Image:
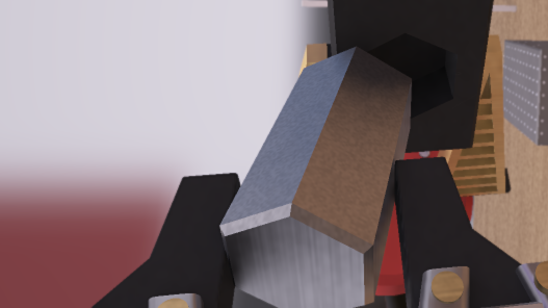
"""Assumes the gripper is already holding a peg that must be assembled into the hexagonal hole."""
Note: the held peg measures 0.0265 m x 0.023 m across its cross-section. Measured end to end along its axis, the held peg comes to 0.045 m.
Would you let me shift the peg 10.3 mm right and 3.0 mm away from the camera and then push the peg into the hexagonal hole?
Not yet. Tilt the peg's tail end 14 degrees right and 9 degrees away from the camera, pivoting on its tip. Then make that move, and push it straight in.
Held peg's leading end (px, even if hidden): (359, 95)
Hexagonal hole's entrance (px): (403, 80)
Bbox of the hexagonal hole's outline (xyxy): [350, 35, 457, 120]
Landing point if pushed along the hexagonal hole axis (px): (357, 76)
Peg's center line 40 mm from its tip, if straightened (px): (370, 267)
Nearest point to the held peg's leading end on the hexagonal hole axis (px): (406, 99)
